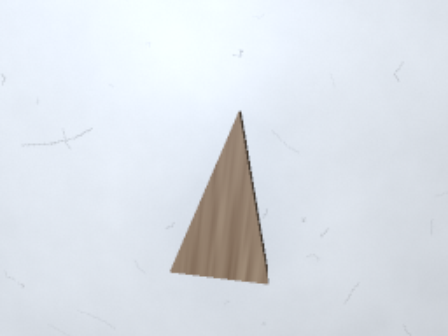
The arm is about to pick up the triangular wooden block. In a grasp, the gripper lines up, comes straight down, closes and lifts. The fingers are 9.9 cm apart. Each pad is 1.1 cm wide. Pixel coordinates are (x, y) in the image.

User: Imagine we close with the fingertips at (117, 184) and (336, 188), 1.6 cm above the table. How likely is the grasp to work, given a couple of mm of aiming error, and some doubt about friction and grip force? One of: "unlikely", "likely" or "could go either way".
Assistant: likely
